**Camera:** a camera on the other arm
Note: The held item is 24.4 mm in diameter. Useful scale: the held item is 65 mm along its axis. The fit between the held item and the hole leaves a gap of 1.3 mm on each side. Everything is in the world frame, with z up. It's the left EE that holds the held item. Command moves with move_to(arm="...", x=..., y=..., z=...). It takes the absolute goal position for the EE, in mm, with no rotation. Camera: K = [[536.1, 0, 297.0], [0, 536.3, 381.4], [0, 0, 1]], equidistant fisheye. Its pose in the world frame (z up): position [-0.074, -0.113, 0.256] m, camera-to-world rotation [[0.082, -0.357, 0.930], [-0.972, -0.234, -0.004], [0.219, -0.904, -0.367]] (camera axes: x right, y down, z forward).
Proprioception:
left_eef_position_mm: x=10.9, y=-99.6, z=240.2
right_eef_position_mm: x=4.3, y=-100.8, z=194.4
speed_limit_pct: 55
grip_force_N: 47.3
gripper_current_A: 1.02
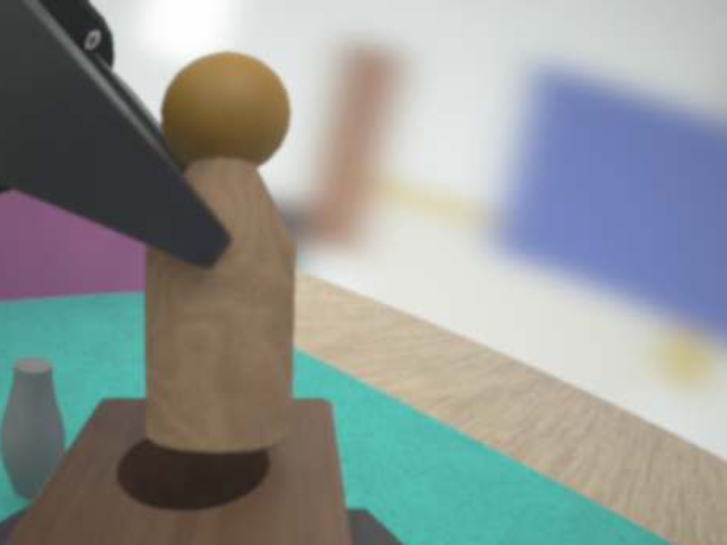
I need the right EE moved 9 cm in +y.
move_to(arm="right", x=4.3, y=-10.8, z=194.4)

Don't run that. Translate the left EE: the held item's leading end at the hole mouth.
move_to(arm="left", x=11.0, y=-95.9, z=233.3)

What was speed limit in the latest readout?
55%
